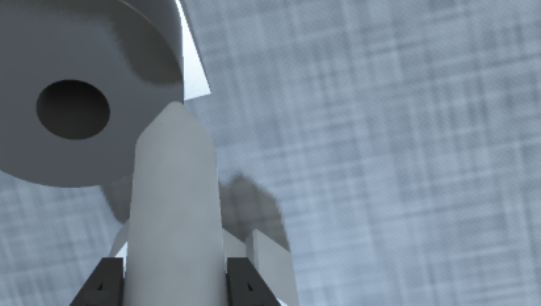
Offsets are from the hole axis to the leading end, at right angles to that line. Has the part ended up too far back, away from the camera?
No
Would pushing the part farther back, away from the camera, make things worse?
No
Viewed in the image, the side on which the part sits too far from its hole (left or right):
Right
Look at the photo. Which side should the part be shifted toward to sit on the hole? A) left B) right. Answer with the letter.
A
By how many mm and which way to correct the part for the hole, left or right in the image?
28.8 mm left
